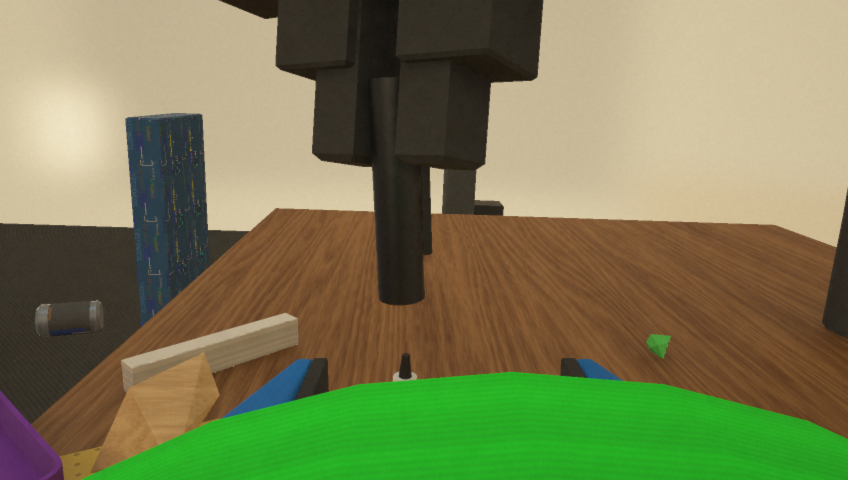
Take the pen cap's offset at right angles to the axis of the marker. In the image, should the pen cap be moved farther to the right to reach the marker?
Yes

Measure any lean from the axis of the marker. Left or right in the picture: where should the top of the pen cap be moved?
Right
